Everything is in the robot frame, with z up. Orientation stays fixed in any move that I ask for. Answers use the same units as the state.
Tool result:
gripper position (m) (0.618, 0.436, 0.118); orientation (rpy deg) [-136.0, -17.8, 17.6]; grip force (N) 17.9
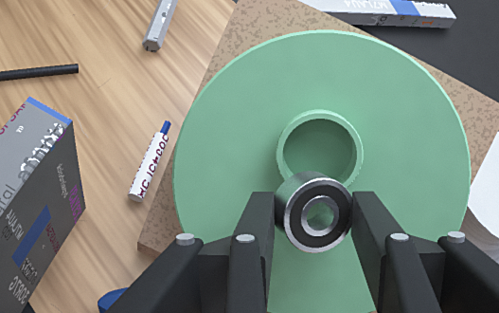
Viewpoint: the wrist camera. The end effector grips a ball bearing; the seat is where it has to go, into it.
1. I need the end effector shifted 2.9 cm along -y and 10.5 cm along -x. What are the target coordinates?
(0.513, 0.407, 0.118)
